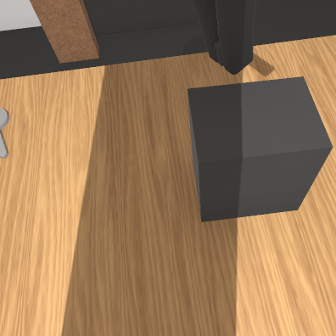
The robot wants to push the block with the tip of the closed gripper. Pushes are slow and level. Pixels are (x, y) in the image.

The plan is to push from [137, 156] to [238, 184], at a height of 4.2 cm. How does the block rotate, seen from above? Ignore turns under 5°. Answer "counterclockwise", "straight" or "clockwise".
counterclockwise
